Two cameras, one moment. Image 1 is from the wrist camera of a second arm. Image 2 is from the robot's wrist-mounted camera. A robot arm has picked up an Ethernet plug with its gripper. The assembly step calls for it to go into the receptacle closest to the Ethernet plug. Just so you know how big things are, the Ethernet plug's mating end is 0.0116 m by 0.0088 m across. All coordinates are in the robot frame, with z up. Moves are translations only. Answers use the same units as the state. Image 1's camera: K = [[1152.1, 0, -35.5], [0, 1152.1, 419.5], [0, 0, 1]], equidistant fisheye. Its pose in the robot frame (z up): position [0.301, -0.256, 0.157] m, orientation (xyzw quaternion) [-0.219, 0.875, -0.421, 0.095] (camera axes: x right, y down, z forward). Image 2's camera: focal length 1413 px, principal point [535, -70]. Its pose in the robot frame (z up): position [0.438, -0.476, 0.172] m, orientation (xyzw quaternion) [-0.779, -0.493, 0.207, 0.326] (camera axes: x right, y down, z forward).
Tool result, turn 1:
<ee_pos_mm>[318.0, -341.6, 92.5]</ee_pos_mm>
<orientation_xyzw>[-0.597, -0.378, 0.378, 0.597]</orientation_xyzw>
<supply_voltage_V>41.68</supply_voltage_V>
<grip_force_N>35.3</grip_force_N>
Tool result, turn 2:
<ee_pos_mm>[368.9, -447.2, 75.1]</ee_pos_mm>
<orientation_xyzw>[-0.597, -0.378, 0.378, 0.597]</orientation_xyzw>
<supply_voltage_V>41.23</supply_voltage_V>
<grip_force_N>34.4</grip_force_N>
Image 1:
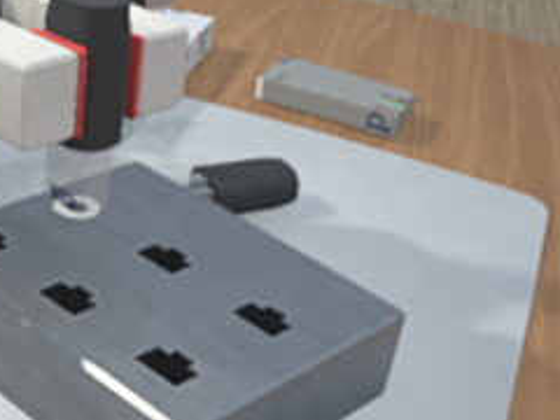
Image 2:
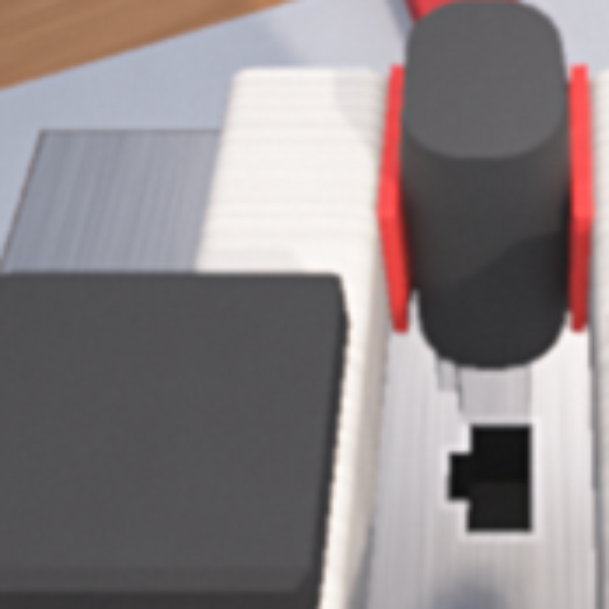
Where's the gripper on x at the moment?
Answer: 368.9 mm
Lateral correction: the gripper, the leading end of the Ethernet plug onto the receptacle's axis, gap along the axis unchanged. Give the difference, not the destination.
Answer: [0.0, -0.1, 0.0]
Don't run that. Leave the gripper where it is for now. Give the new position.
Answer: [368.9, -447.2, 75.1]
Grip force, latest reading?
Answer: 34.4 N
